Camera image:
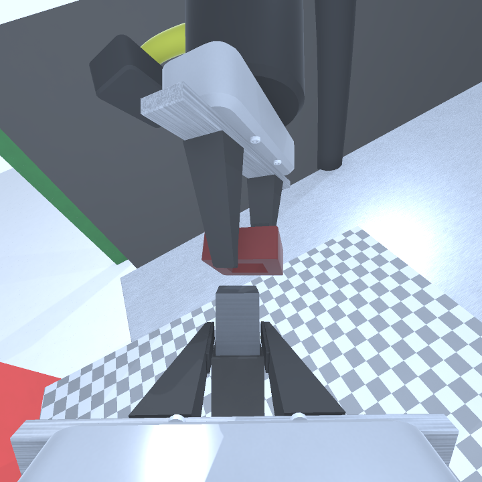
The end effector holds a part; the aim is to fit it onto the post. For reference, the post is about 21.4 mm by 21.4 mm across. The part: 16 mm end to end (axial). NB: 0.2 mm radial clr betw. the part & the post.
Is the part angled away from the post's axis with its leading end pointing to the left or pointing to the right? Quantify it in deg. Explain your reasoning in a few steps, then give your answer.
Leading end at (246, 268)
10 mm back along its center line: (246, 251)
If it were straight, that would be at (245, 250)
The difference has a component of 1.0 px to the right
At about 1.79 px/mm, that's 1.0 / 1.79 = 0.6 mm
Its tail end leans asin(0.6 / 10) = 3° that way, so its leading end points to the left
=> left, 3 degrees

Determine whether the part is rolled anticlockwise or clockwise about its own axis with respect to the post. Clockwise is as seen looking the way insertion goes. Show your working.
Across its leading end, its midline runs from (213, 268) to (281, 268)
Matched to the post, that would run from (211, 266) to (280, 270)
So it's rolled about 15° clockwise
=> clockwise

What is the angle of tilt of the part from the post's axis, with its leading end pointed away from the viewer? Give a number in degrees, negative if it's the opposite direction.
-19

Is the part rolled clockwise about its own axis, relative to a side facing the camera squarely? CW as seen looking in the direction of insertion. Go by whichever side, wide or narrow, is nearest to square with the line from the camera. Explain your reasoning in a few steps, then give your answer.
Across its leading end, its midline runs from (213, 268) to (281, 268)
Square to the camera, that would run from (211, 266) to (280, 270)
So it's rolled about 13° clockwise
=> yes

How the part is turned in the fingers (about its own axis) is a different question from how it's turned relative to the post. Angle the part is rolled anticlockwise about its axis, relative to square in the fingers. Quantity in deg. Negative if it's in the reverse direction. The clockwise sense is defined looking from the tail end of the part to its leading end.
+14

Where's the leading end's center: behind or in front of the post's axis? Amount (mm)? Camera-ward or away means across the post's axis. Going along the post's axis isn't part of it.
Unclear from this view: somewhere between 1.0 mm behind and 13.0 mm behind. I'd look again from closer, or from another side.

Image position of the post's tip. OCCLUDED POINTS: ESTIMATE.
(237, 289)

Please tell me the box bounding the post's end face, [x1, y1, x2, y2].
[215, 285, 259, 293]

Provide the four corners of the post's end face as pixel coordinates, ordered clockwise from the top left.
(219, 285), (255, 285), (259, 293), (215, 293)

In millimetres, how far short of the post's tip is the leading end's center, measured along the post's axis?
10.6 mm
